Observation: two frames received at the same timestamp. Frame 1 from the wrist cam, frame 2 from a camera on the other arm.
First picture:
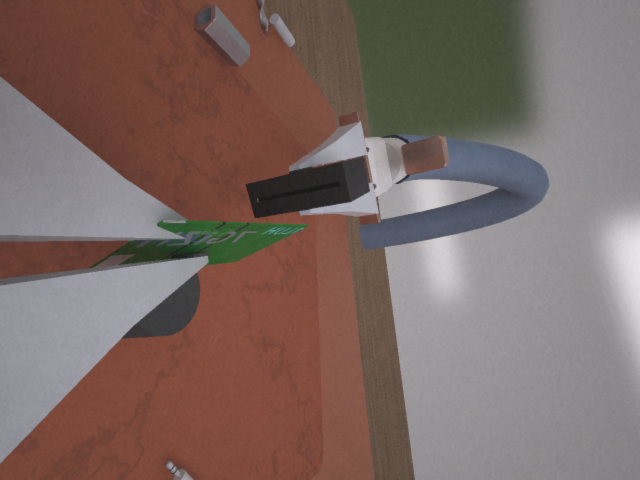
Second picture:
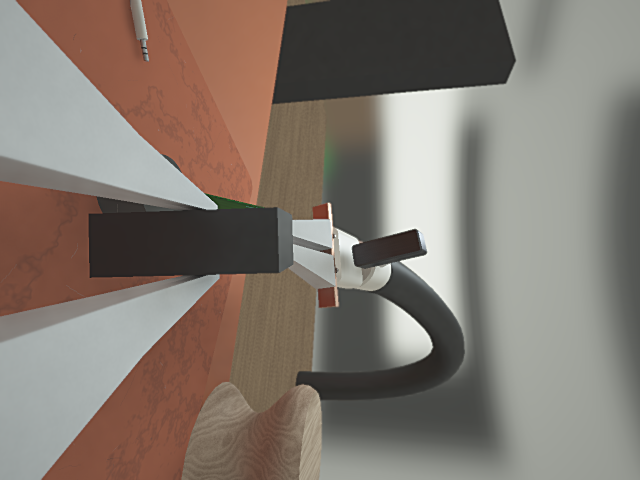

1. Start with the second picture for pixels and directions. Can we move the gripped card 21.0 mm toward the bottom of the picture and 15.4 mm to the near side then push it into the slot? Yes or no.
No. Swing the gripped card's rear end 15 degrees toward the top of the picture and 3 degrees to the far side, pivoting on its tip. Turn it 16 degrees clockwise, as seen from its rear end. Then make that move, and guide it straight in.

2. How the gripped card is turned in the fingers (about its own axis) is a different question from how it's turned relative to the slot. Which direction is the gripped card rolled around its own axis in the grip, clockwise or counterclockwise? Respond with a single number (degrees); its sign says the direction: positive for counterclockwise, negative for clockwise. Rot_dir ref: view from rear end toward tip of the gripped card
19
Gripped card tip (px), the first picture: [270, 244]
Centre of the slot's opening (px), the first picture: [295, 192]
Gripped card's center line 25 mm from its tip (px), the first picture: [239, 246]
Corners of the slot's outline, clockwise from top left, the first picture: [257, 198], [338, 181], [339, 185], [258, 201]
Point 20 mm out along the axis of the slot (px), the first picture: [277, 198]
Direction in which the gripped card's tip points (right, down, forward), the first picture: [0.46, -0.01, 0.89]
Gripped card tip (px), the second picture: [215, 196]
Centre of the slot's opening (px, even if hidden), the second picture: [222, 241]
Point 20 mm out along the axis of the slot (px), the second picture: [235, 241]
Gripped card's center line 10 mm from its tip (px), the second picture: [222, 203]
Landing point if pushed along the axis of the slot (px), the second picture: [197, 190]
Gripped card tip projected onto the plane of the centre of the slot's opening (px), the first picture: [289, 233]
